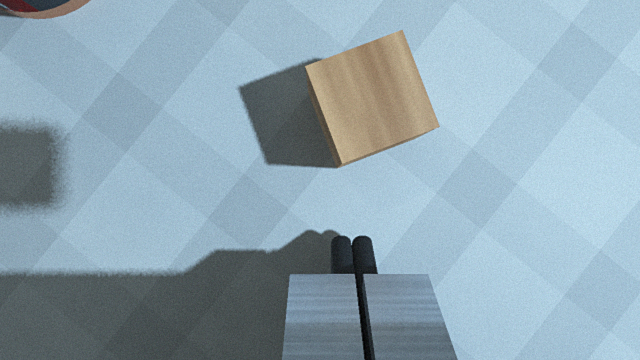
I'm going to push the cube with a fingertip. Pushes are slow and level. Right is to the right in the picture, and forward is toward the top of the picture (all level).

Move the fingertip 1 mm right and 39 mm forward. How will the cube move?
It slides, and turns clockwise by about 25° (seen from above).
